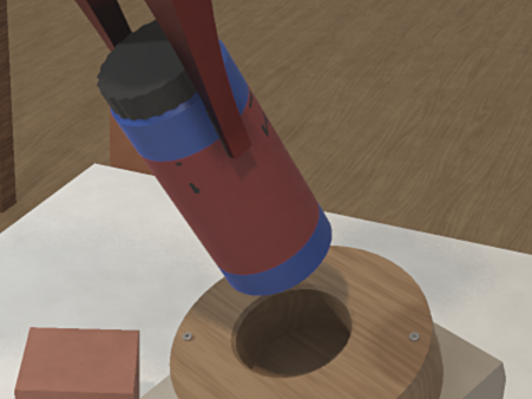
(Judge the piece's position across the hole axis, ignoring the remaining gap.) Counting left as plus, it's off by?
-6 mm

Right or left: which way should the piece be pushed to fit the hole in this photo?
It should be pushed to the left.

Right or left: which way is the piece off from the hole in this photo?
It's off to the right.

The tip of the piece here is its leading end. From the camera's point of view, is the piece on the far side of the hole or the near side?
The far side

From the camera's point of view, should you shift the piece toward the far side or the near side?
The near side

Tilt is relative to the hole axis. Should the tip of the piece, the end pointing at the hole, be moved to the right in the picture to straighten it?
No
